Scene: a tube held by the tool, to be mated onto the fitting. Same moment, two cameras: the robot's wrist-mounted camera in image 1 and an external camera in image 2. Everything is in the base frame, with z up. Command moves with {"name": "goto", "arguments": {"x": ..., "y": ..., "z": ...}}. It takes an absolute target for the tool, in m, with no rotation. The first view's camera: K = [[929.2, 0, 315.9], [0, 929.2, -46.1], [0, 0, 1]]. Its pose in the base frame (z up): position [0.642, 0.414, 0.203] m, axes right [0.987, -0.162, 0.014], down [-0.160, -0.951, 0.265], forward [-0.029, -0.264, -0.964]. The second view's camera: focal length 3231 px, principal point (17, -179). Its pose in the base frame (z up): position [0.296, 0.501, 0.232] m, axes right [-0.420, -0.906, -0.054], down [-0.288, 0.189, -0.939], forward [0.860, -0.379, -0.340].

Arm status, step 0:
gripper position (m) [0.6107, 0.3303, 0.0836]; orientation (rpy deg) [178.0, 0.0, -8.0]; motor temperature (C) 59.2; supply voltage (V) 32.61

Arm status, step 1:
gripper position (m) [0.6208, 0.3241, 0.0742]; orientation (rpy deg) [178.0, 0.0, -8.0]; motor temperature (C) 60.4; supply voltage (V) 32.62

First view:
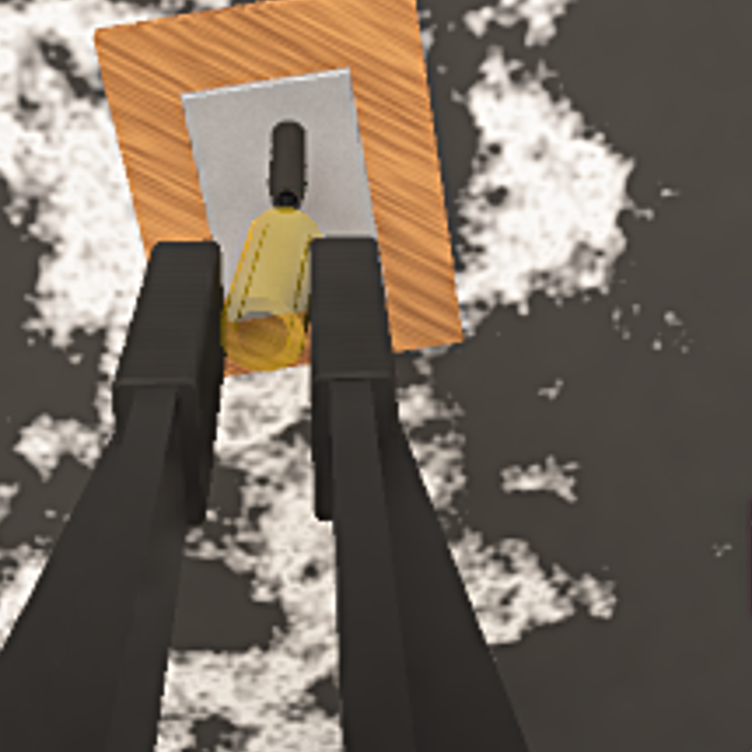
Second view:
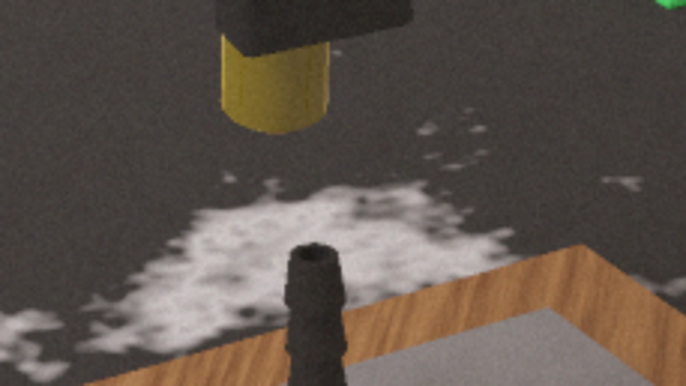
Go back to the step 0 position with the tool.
{"name": "goto", "arguments": {"x": 0.6107, "y": 0.3303, "z": 0.0836}}

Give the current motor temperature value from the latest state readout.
60.4 C

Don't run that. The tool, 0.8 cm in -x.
{"name": "goto", "arguments": {"x": 0.6128, "y": 0.3241, "z": 0.0742}}

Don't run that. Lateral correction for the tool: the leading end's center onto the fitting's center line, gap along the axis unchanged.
{"name": "goto", "arguments": {"x": 0.6199, "y": 0.3194, "z": 0.0742}}
